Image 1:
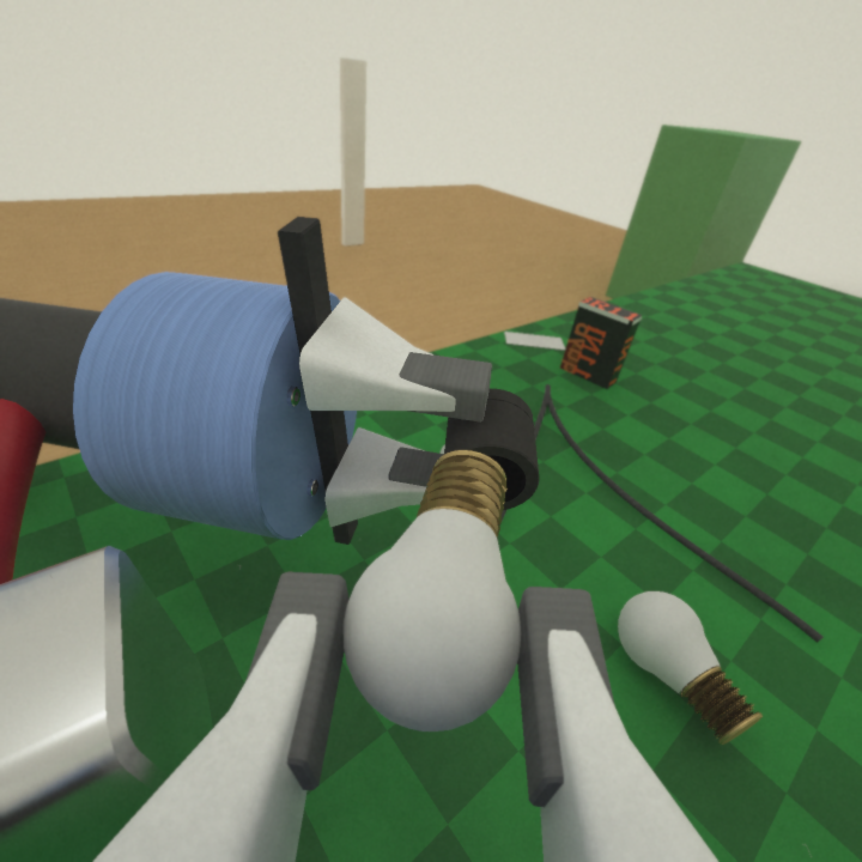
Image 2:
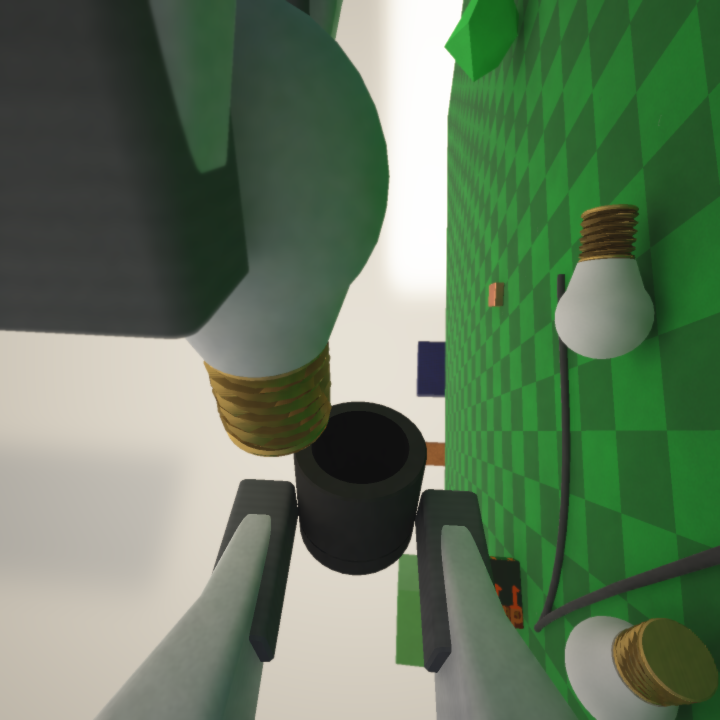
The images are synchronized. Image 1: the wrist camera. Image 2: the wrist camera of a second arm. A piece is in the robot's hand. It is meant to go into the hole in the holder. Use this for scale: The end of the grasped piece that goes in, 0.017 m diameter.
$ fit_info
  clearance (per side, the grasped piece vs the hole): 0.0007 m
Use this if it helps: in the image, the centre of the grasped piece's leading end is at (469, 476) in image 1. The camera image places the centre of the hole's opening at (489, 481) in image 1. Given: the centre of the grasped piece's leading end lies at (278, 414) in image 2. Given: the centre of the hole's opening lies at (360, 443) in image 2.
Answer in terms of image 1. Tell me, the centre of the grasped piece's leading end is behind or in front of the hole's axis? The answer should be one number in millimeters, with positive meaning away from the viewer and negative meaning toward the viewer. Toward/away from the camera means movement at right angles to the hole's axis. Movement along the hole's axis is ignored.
-14

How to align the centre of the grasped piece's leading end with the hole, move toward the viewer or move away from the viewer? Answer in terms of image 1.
Away

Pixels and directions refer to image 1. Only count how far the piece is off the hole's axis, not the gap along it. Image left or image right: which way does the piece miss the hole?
Image left

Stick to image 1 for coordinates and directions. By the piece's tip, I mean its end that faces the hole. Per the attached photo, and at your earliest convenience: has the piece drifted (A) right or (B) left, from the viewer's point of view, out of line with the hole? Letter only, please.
B

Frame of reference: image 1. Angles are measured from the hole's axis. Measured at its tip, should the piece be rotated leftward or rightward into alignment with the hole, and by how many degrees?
Leftward, 8.1°

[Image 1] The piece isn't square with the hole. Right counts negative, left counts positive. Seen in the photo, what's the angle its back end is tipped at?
8.1°
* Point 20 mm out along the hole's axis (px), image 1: (489, 546)
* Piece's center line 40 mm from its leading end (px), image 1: (425, 654)
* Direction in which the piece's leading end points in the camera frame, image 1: [0.24, -0.64, 0.73]
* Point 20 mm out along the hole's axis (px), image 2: (365, 354)
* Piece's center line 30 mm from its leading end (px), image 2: (249, 235)
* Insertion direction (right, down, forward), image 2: [-0.04, 0.82, 0.57]
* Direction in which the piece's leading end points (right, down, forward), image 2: [-0.04, 0.73, 0.68]
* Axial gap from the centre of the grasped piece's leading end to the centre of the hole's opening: 12 mm
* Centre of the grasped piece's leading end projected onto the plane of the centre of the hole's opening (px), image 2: (283, 463)
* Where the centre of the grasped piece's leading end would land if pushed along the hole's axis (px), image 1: (471, 441)
